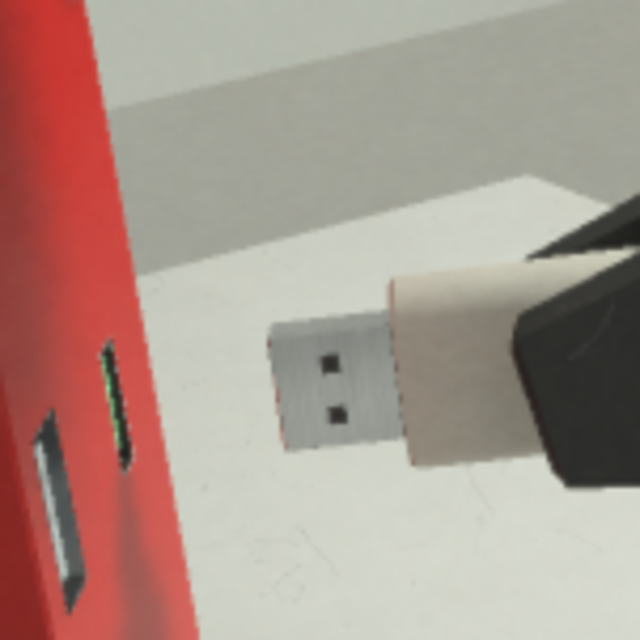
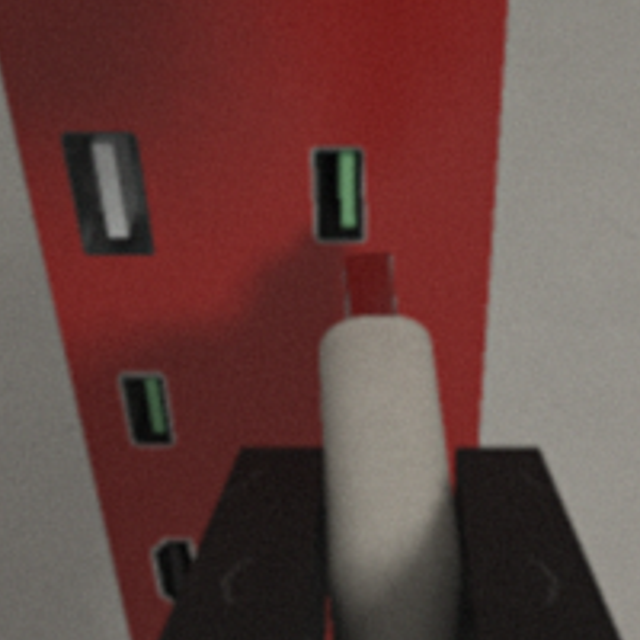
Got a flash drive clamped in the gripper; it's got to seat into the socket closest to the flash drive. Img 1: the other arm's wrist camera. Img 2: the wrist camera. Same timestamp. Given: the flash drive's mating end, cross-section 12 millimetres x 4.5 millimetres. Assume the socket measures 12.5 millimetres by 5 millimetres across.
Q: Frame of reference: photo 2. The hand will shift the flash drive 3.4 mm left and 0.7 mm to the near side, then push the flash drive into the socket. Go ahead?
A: Not yet. Swing the flash drive's back end 4 degrees left, pivoting on its leading end. Then make that move, and guide it straight in.
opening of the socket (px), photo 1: (116, 406)
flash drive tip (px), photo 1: (276, 388)
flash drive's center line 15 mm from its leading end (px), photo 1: (430, 370)
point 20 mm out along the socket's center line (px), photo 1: (319, 387)
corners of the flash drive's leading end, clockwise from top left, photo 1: (269, 322), (286, 436), (284, 453), (266, 338)
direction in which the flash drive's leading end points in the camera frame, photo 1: [-0.99, 0.11, 0.12]
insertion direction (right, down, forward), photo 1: [-0.98, 0.09, 0.19]
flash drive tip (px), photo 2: (368, 297)
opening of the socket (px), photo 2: (339, 196)
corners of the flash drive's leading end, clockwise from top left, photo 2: (343, 252), (390, 250), (390, 340), (346, 342)
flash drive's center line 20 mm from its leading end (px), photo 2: (381, 456)
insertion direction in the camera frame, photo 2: [0.00, -0.61, 0.79]
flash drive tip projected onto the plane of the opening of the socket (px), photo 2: (370, 202)
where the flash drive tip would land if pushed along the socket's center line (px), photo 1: (124, 402)
